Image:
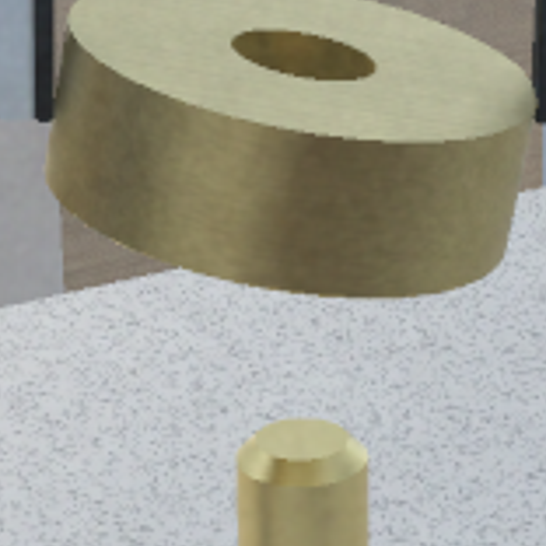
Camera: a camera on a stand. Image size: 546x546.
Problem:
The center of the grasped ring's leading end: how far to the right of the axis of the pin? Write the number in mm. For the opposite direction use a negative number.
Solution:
-2

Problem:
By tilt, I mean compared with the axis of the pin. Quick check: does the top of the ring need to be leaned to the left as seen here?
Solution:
Yes.

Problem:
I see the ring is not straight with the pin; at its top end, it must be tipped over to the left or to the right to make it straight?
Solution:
It must be tipped to the left.

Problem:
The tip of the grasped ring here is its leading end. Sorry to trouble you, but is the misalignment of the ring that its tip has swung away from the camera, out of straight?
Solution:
No

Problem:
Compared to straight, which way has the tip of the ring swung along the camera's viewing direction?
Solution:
Toward the camera
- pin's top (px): (301, 438)
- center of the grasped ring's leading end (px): (275, 207)
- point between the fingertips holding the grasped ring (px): (294, 113)
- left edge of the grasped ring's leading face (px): (44, 169)
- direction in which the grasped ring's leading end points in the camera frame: [-0.18, 0.90, 0.39]
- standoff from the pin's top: 26 mm
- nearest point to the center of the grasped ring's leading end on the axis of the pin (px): (296, 204)
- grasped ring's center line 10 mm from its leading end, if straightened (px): (273, 112)
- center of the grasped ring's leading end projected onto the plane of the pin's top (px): (281, 441)
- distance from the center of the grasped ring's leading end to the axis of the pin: 2 mm
